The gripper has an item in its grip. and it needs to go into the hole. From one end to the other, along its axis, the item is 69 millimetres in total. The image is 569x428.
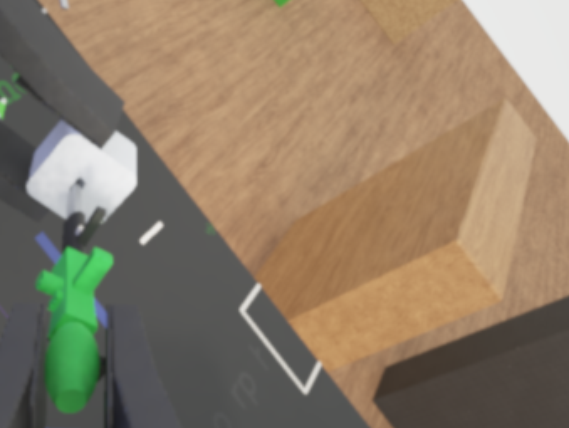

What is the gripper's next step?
Swing the item's tail end 3° left, pivoting on its tip. Twist it 8° clockwise, as seen from its tail end. Shift the item 0.5 mm right. Then slide it straight in.
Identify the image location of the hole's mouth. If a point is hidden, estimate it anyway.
[77, 186]
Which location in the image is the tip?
[74, 191]
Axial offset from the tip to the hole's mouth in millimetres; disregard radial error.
2.2 mm
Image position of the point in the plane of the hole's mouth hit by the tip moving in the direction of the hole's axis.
[75, 187]
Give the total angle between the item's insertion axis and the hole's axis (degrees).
3
